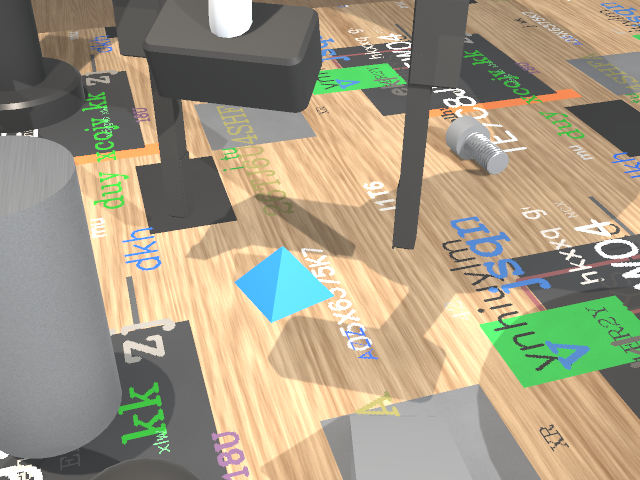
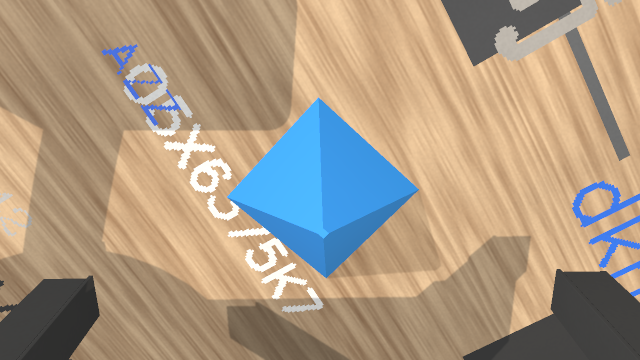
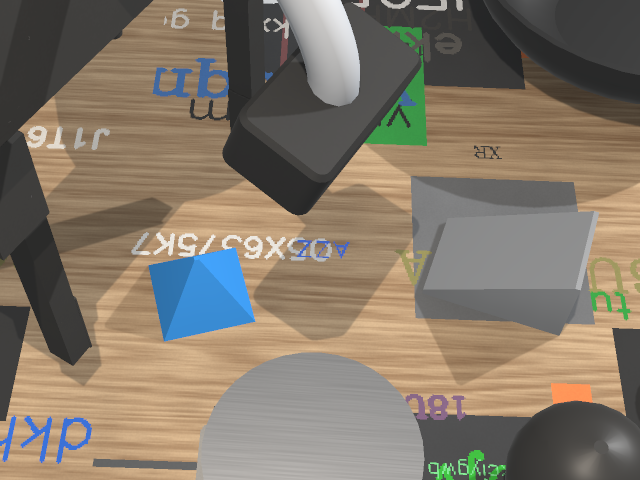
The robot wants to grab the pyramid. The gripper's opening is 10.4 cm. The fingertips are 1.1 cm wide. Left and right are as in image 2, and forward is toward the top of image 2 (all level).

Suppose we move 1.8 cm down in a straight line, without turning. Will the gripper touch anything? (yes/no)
no
